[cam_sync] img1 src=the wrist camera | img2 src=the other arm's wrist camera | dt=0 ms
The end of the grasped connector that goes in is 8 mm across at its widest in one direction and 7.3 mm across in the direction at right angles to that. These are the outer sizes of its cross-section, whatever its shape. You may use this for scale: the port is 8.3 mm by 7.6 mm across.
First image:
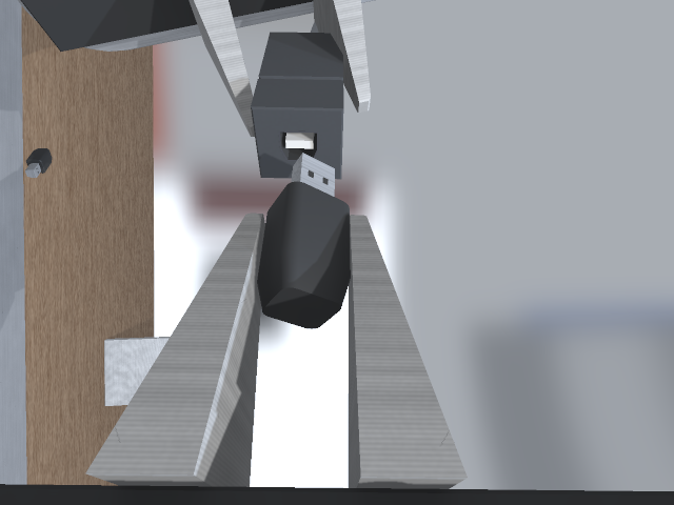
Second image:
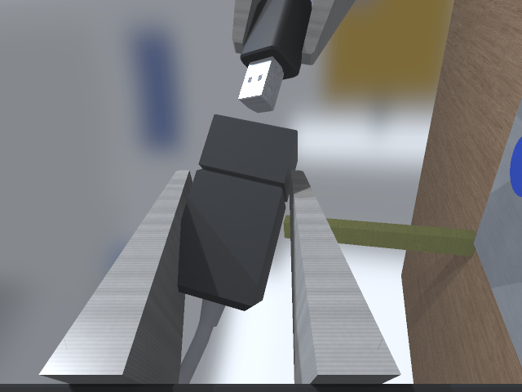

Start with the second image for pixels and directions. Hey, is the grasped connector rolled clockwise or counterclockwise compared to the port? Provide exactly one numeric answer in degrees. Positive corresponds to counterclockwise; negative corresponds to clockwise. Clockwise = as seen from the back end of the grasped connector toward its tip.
-31.6
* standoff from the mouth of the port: 8.9 mm
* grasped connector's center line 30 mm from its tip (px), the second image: (284, 14)
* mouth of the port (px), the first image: (299, 146)
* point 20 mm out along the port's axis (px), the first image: (293, 204)
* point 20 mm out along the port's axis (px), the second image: (278, 70)
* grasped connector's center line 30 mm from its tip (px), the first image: (303, 282)
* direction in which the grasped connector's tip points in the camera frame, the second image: [-0.26, 0.94, -0.24]
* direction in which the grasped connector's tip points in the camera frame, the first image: [0.01, -0.78, 0.63]
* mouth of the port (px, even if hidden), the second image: (260, 137)
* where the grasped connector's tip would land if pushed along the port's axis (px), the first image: (312, 147)
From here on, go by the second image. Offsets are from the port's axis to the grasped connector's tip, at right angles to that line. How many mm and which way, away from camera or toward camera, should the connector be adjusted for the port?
0.8 mm toward the camera.
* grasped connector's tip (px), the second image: (257, 105)
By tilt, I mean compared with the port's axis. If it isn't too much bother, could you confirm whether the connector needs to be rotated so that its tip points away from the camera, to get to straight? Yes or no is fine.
Yes
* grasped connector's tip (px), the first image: (310, 171)
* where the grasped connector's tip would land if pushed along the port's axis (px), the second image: (248, 135)
